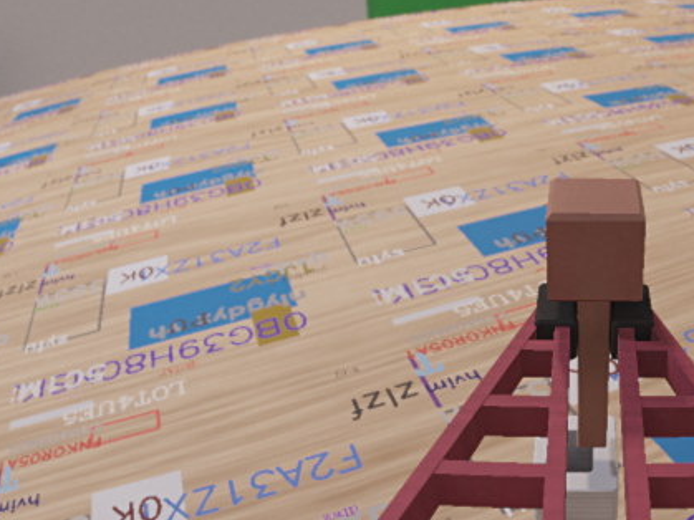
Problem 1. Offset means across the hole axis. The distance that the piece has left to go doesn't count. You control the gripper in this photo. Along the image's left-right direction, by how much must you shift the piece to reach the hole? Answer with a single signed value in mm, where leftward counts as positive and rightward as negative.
+3.6 mm
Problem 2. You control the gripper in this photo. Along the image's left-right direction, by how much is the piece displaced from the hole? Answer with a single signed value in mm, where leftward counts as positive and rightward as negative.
-3.6 mm
